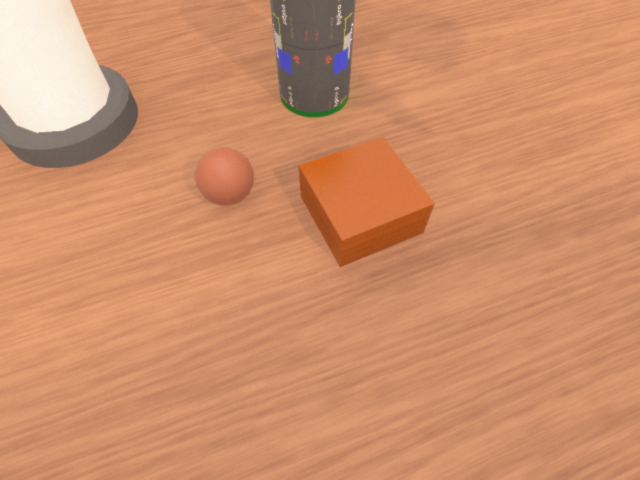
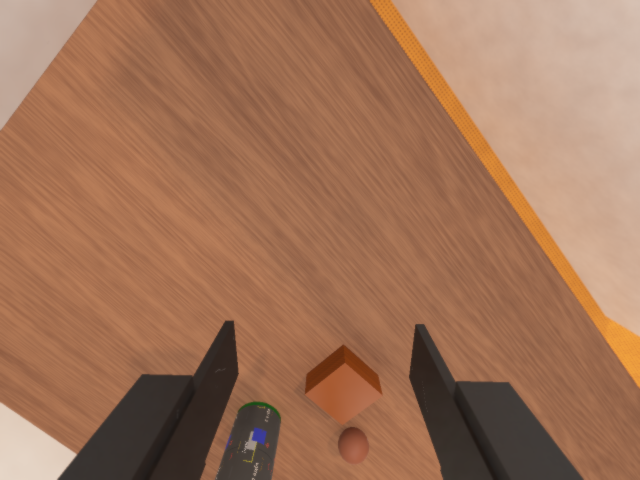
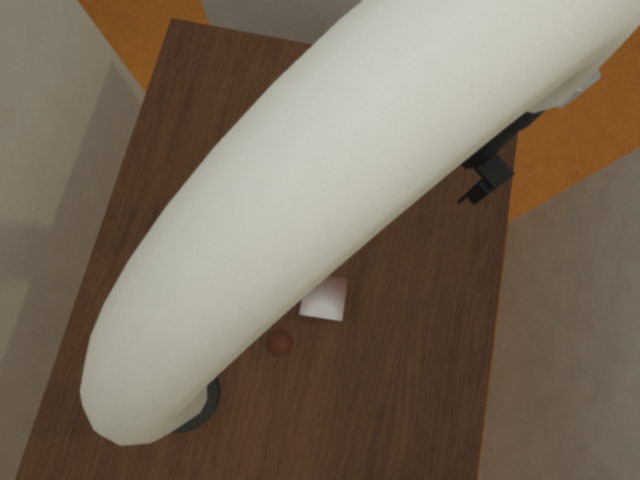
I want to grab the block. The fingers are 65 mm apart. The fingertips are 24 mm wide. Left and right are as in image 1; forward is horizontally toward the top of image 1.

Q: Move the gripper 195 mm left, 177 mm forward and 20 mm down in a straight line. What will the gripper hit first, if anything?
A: Nothing
